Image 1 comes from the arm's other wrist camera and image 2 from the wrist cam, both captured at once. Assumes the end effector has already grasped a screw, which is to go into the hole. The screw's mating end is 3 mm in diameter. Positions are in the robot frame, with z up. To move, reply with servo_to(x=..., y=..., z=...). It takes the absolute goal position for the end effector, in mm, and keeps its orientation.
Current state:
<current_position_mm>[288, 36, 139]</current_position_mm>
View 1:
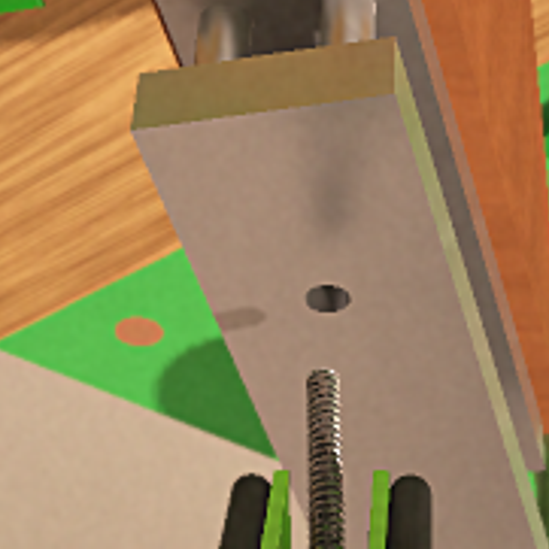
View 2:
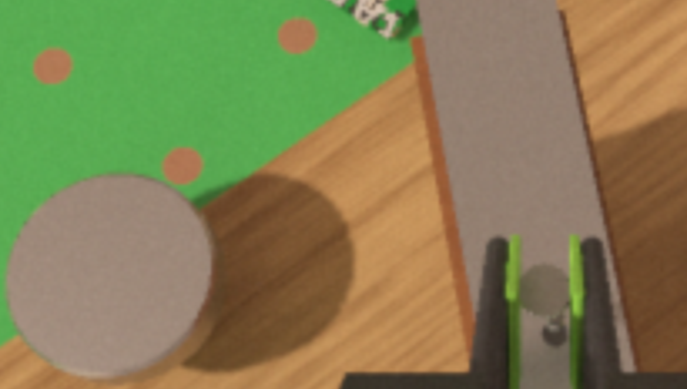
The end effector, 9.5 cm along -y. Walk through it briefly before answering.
Now at [288, 36, 139]
Move by [0, -95, 0]
x: 288 + 0 = 288
y: 36 - 95 = -59
z: 139 + 0 = 139
Answer: servo_to(x=288, y=-59, z=139)
